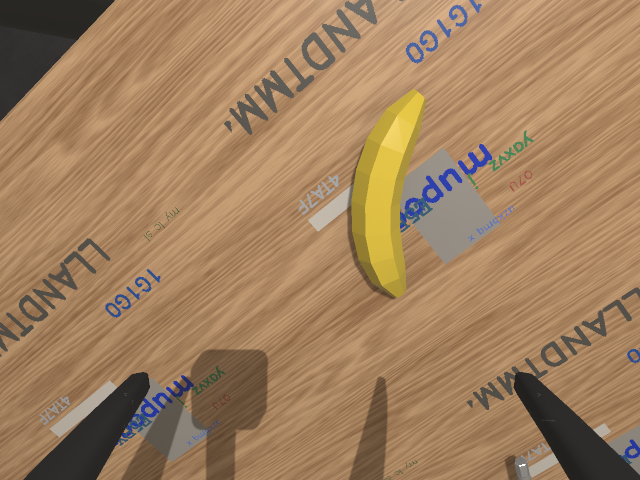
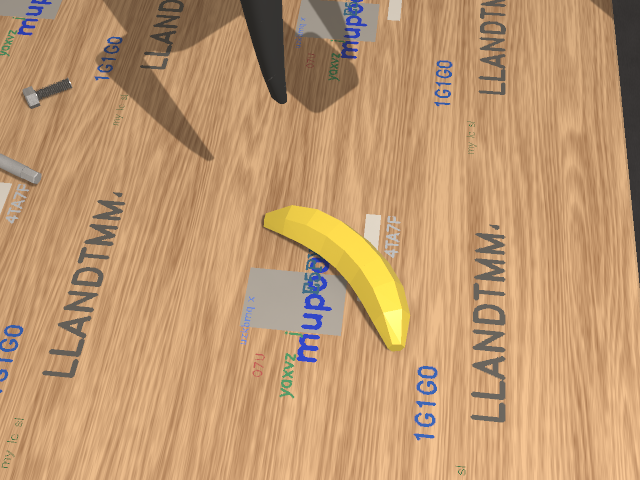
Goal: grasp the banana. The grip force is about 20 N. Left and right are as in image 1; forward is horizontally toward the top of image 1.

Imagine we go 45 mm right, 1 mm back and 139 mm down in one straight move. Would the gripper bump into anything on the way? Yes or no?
No
